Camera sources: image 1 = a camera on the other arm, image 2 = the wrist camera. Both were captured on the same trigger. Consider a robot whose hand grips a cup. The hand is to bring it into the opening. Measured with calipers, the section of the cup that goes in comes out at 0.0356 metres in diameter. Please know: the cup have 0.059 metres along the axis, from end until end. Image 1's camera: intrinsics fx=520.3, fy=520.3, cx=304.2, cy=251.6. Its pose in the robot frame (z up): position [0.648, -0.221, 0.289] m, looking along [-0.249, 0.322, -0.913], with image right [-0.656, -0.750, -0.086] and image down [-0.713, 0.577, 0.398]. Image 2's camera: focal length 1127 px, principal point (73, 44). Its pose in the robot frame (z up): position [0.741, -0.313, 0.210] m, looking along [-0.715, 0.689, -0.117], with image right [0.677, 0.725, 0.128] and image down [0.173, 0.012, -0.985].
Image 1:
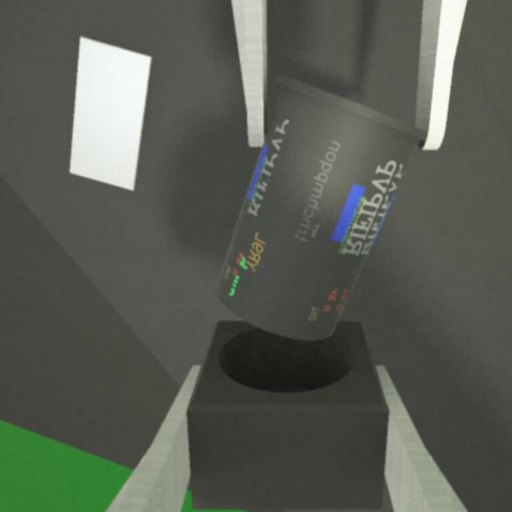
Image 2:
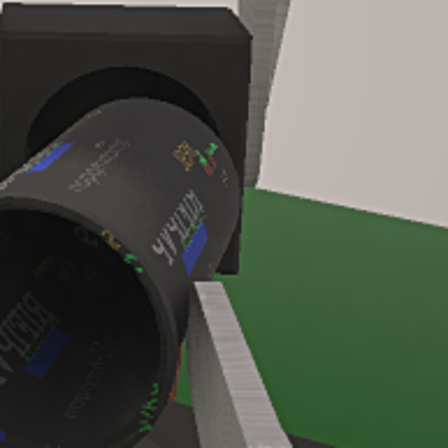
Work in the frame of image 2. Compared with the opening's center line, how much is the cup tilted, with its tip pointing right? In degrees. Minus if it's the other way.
+20

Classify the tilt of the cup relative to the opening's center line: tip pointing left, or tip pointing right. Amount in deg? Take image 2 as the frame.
right, 20°

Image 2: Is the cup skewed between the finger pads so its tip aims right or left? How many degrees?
right, 20°
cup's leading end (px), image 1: (276, 306)
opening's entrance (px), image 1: (286, 354)
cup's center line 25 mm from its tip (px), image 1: (307, 226)
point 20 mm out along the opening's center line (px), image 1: (287, 291)
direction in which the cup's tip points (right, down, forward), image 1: [-0.35, 0.90, 0.26]
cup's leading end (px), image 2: (145, 190)
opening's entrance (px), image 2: (123, 163)
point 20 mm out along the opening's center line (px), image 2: (129, 198)
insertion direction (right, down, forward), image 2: [-0.01, -0.22, 0.98]
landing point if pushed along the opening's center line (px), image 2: (139, 163)
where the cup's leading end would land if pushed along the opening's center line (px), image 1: (276, 354)

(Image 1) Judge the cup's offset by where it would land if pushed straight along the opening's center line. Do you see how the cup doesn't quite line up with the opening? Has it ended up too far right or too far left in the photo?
It's ended up too far left.

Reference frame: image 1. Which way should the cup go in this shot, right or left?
It should go right.
